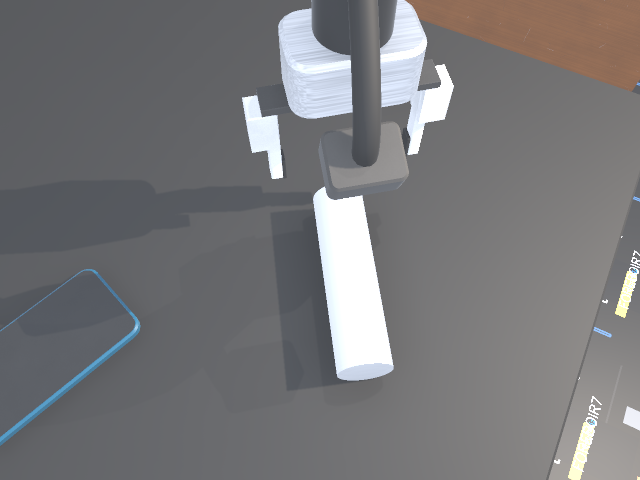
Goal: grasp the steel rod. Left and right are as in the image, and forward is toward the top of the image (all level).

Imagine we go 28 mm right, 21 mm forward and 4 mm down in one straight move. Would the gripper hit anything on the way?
No
